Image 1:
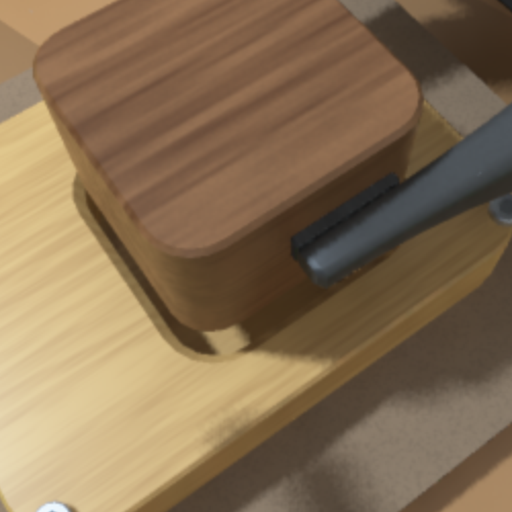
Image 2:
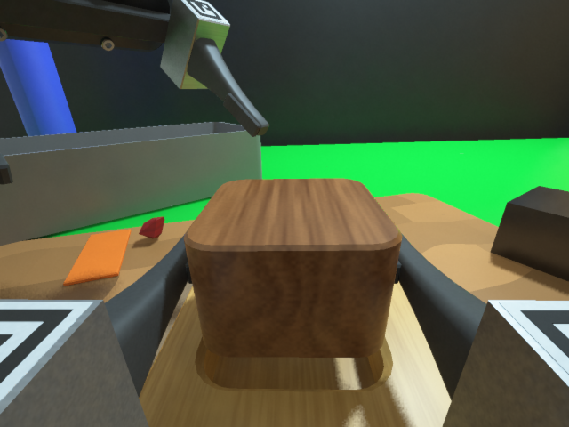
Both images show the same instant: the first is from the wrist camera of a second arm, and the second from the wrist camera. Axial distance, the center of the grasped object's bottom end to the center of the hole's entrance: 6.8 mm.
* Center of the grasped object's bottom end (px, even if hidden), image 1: [235, 181]
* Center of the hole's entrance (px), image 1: [238, 199]
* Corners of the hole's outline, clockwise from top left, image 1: [65, 175], [268, 59], [419, 224], [200, 372]
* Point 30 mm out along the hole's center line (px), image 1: [227, 105]
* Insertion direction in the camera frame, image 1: [0.02, 0.46, 0.89]
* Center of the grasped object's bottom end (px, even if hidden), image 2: [292, 294]
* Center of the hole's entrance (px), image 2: [292, 311]
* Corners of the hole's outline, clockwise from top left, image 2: [231, 268], [353, 268], [394, 384], [193, 382]
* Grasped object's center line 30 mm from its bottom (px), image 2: [291, 205]
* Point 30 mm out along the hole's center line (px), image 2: [292, 228]
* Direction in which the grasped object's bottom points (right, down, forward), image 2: [0.02, 0.91, 0.42]
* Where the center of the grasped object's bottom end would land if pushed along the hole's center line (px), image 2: [292, 311]
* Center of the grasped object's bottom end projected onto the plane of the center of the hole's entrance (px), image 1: [238, 199]

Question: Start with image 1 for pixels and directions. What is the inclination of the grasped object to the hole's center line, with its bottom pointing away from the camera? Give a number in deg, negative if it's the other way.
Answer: 0

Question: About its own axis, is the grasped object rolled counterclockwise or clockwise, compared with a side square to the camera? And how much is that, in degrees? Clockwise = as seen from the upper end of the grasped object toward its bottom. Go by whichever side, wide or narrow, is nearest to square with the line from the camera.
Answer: Counterclockwise, 28 deg
